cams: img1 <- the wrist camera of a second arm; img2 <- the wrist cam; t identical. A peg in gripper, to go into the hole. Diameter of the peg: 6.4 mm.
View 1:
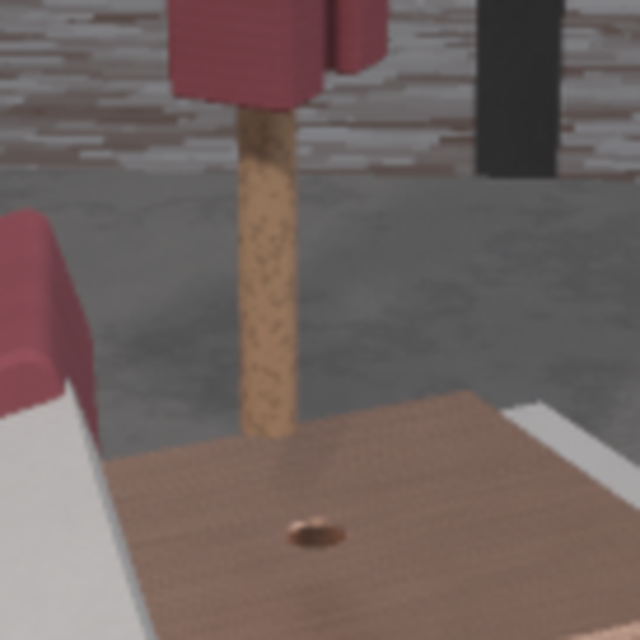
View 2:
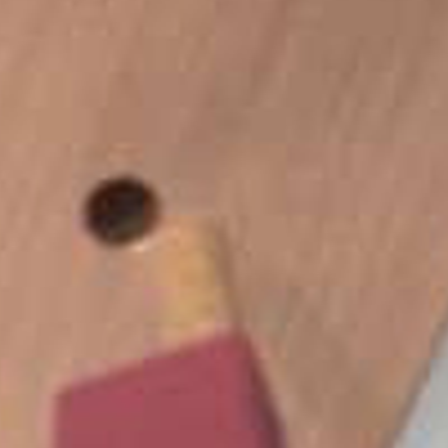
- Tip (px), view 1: (268, 427)
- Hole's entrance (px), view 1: (315, 534)
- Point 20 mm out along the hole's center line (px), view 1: (310, 369)
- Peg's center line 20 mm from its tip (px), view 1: (267, 252)
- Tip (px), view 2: (190, 247)
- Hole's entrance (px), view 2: (123, 214)
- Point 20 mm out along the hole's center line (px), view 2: (137, 312)
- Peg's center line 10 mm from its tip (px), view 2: (198, 302)
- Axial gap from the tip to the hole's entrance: 12.6 mm
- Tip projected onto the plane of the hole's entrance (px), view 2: (178, 188)
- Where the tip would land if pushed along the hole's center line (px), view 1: (273, 528)
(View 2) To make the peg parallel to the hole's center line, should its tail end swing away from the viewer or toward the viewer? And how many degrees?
2 deg toward
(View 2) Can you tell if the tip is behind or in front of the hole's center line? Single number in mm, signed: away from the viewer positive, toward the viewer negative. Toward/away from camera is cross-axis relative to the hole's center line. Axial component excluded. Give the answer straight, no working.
-1.5
